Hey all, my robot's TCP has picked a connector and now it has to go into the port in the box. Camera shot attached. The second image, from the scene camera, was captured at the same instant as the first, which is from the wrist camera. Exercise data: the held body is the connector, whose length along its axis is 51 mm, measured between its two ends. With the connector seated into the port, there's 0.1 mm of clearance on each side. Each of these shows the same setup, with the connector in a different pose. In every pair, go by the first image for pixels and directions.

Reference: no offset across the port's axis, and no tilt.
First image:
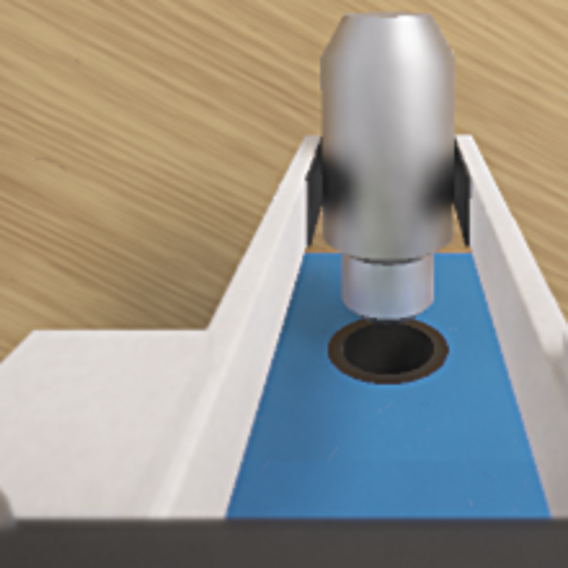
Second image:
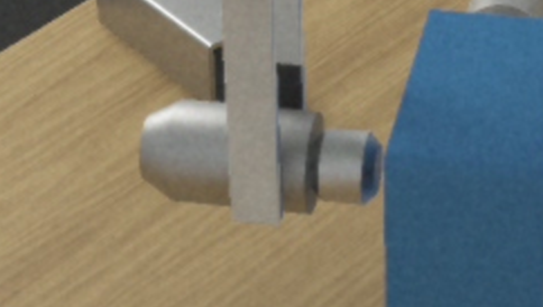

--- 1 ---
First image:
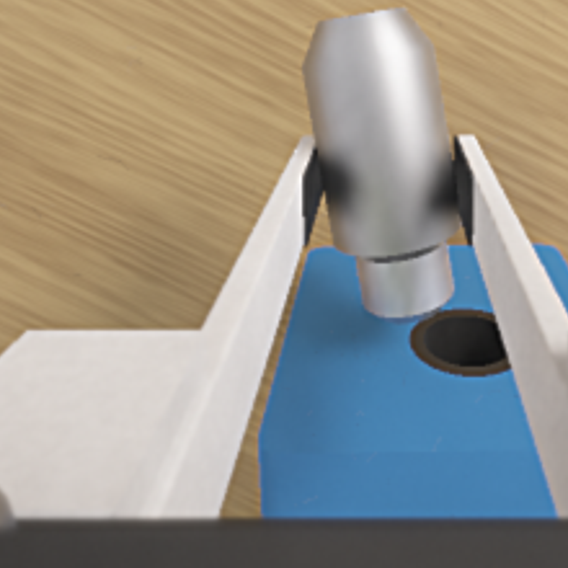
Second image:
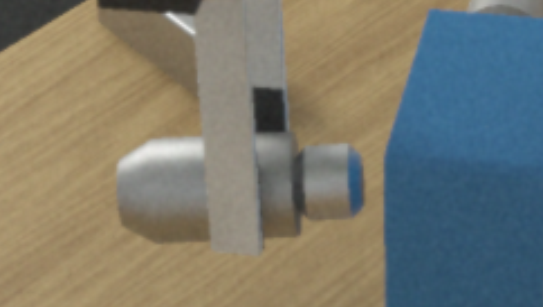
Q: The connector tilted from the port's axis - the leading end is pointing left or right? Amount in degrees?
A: 9.1° right

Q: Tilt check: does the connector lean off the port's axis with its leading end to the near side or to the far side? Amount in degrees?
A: 3.5° to the near side

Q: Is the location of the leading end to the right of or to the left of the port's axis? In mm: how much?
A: 10.1 mm left
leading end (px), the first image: [410, 307]

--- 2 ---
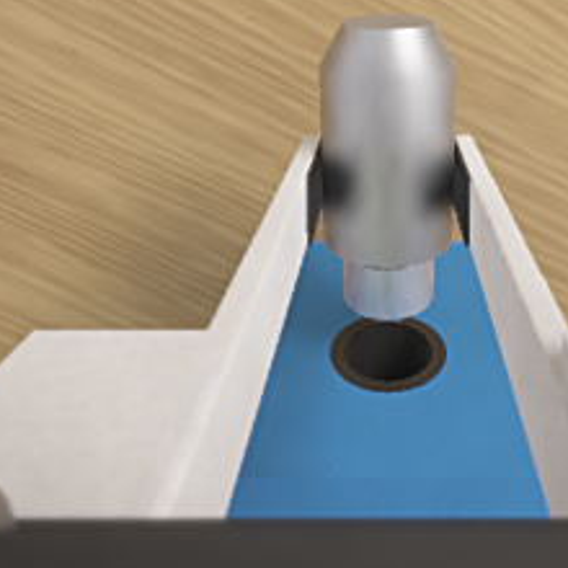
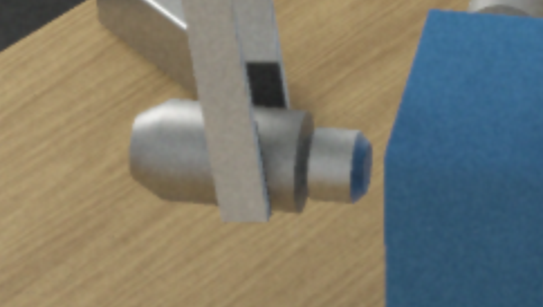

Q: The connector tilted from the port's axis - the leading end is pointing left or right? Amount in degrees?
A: 0.1° right

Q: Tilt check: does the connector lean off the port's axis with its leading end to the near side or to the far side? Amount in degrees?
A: 0.1° to the near side

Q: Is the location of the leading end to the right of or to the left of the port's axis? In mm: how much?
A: 0.0 mm
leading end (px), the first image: [388, 303]

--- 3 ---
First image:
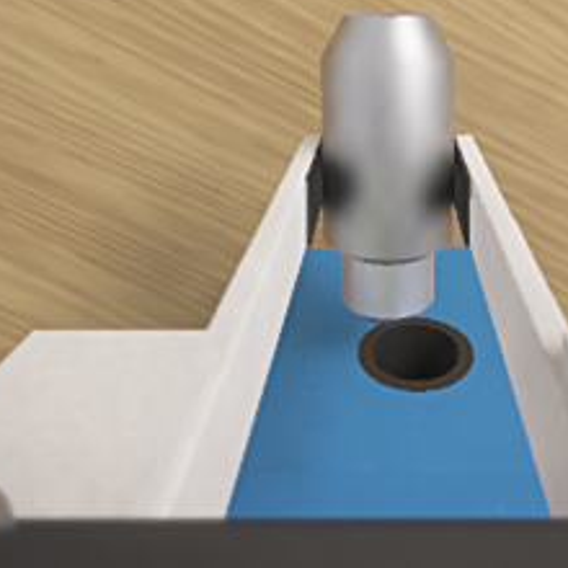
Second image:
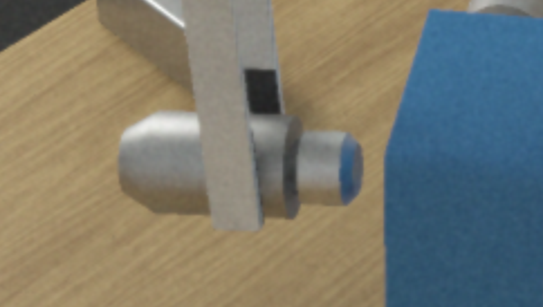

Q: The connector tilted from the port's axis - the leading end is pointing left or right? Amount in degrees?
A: 0.1° right

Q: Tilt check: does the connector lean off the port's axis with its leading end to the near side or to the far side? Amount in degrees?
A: 4.2° to the near side

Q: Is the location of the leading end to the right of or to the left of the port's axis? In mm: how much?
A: 5.0 mm left
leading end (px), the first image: [388, 308]
